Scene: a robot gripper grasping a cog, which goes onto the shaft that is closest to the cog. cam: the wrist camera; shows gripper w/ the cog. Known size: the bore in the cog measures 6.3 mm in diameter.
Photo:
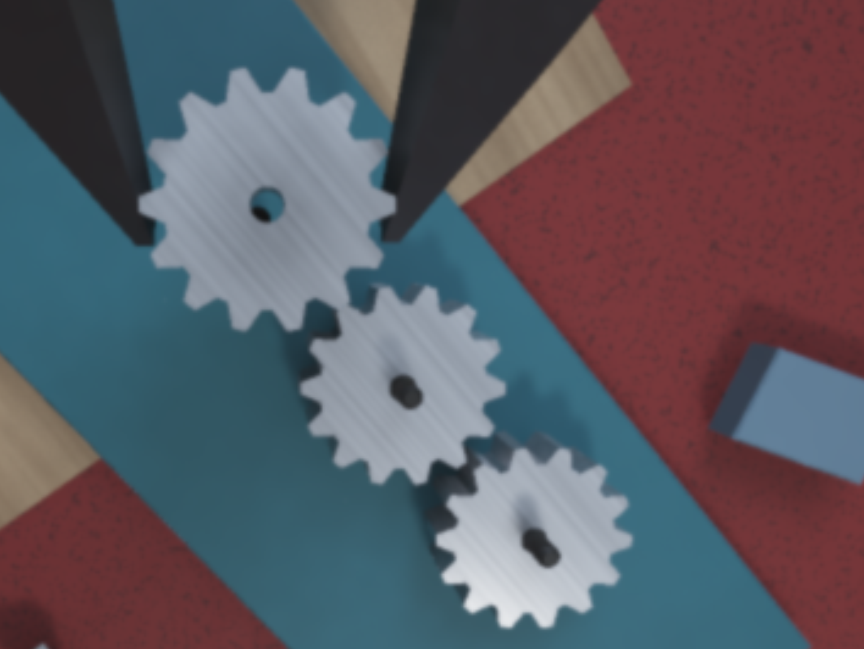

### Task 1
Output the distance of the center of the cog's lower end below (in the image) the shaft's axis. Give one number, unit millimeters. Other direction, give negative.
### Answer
-2.2

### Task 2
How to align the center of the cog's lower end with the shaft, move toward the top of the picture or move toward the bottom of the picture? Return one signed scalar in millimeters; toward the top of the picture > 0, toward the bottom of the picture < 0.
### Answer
-2.2

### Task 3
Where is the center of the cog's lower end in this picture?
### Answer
x=267, y=208

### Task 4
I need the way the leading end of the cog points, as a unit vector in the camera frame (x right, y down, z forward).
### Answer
[0.01, -0.24, 0.97]

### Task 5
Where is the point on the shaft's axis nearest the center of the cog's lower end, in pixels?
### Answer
x=257, y=219

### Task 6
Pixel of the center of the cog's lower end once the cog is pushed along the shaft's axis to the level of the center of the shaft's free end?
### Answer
x=267, y=208

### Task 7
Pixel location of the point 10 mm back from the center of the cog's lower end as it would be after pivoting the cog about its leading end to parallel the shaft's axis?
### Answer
x=267, y=206

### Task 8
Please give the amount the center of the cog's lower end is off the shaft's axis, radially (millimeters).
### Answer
2.9 mm
